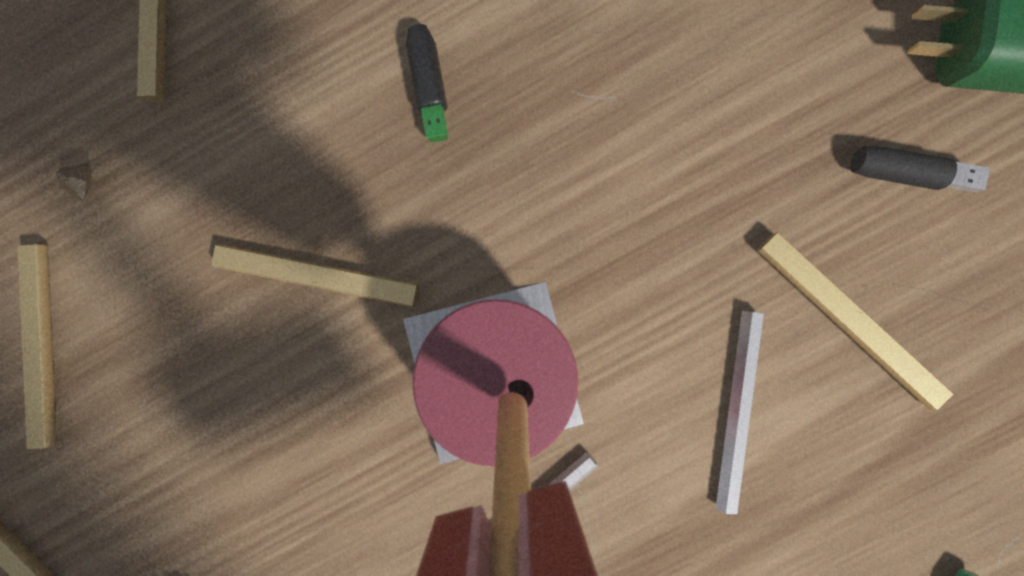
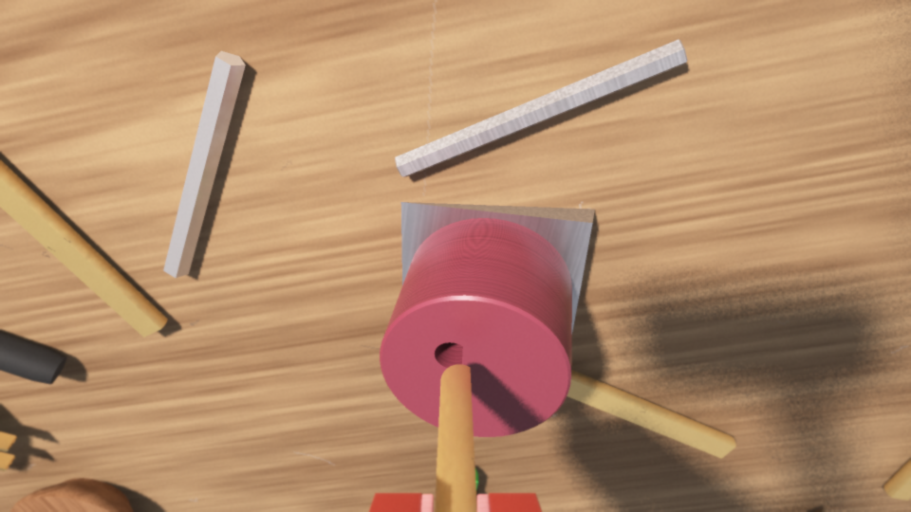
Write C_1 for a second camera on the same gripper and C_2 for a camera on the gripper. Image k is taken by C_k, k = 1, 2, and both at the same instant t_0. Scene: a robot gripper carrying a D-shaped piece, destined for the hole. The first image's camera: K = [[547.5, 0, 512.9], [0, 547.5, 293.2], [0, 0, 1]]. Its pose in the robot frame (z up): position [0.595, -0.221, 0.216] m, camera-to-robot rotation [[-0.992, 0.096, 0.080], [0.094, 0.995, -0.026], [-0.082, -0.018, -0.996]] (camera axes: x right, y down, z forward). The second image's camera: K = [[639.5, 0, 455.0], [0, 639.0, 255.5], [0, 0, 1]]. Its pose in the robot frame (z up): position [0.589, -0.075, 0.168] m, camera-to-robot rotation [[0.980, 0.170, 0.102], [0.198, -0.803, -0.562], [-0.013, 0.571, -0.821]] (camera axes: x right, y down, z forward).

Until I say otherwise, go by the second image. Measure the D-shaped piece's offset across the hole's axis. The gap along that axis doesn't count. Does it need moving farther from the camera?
Yes.
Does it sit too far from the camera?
No.
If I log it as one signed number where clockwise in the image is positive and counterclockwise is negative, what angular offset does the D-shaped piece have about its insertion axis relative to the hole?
-3°
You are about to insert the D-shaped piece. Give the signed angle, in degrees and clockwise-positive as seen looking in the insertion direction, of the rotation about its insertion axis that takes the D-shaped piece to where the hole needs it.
+3°
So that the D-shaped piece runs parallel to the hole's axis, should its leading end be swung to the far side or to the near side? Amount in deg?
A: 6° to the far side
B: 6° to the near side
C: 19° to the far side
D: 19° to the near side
D
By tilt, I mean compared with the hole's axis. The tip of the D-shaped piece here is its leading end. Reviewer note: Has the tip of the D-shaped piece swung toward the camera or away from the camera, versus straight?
The tip has swung 19° away from the camera.
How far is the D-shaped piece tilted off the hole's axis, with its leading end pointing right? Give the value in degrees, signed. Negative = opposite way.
-6
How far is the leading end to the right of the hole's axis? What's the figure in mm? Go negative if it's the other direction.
3.3
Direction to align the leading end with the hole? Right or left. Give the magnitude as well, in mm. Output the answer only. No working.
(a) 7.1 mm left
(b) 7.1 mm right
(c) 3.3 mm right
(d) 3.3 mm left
d
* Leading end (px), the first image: (511, 406)
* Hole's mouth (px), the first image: (518, 394)
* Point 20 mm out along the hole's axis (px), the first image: (523, 403)
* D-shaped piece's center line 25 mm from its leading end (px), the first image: (510, 454)
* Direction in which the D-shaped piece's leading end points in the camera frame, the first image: [0.00, -0.29, 0.96]
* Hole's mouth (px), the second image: (452, 355)
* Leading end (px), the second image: (459, 381)
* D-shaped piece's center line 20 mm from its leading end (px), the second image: (459, 423)
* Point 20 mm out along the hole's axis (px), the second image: (438, 412)
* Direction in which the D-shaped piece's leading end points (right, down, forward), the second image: [0.00, -0.29, 0.96]
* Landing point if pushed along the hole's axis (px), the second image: (465, 353)
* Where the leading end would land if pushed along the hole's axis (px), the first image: (509, 402)
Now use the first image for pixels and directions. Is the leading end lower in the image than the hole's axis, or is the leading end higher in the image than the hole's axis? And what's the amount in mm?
2.2 mm lower
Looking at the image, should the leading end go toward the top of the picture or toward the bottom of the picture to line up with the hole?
Up
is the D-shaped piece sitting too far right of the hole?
no
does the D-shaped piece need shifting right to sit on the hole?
yes
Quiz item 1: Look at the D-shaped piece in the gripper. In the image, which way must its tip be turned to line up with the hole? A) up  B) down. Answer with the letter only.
B
